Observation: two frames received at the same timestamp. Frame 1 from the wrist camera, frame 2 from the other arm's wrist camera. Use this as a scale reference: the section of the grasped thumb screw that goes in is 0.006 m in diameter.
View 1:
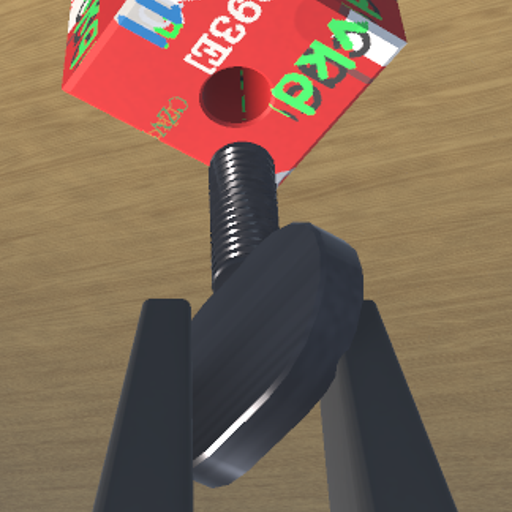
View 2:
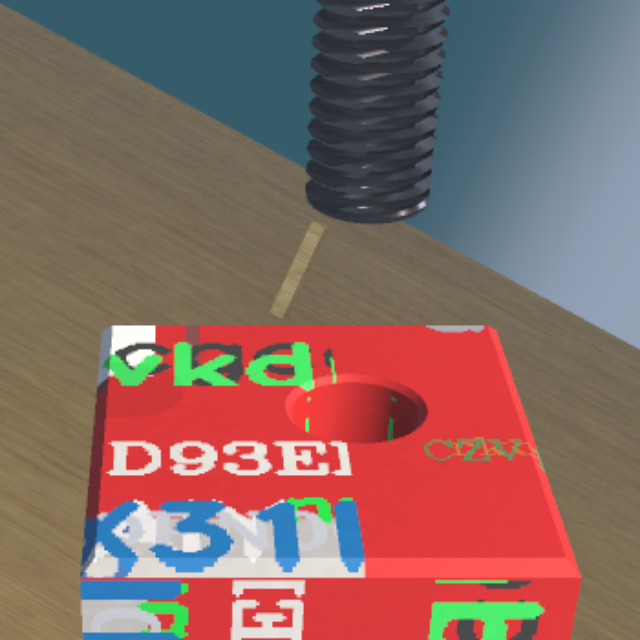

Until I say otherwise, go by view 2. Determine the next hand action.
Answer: It's lined up and straight, so slide it straight in.
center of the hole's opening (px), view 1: (237, 97)
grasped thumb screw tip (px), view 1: (241, 166)
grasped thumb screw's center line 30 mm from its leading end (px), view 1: (255, 423)
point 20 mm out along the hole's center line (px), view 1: (245, 234)
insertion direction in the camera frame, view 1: [-0.01, -0.63, 0.78]
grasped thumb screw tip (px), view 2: (367, 200)
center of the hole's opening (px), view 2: (356, 407)
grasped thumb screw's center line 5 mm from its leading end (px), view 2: (375, 93)
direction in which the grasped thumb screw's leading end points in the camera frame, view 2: [0.00, 0.79, 0.62]
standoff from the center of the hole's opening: 11.0 mm
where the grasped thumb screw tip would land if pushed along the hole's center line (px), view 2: (351, 408)
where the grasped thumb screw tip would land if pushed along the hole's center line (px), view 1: (237, 94)
